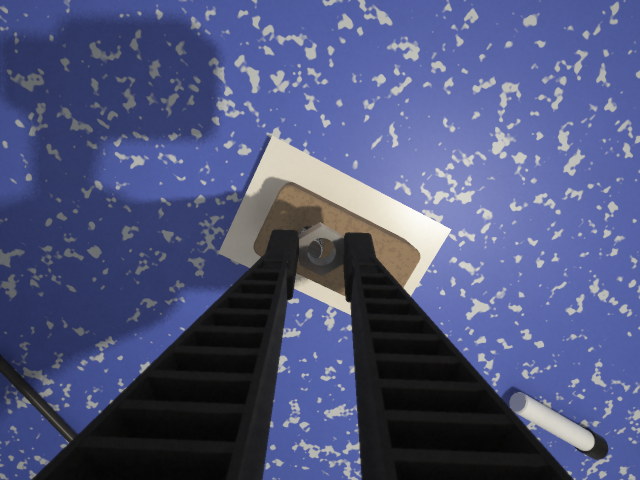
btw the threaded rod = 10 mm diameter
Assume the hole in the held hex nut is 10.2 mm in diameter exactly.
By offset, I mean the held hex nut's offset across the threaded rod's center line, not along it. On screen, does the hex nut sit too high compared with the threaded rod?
Yes
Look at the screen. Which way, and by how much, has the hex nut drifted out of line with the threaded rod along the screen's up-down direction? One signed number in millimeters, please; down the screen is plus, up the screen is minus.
-3.0 mm
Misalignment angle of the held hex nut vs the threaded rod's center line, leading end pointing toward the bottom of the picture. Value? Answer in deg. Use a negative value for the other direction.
0
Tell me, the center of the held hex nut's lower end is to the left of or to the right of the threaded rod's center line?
right
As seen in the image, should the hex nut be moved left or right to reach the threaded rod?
Left
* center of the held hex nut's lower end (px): (319, 245)
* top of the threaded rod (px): (310, 250)
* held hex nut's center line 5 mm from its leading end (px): (320, 249)
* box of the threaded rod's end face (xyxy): [297, 238, 322, 262]
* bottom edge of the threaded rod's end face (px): (310, 262)
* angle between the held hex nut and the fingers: 17°
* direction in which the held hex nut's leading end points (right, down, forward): [-0.07, -0.23, 0.97]
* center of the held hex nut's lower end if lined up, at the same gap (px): (310, 253)
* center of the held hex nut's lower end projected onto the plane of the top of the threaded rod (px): (319, 243)
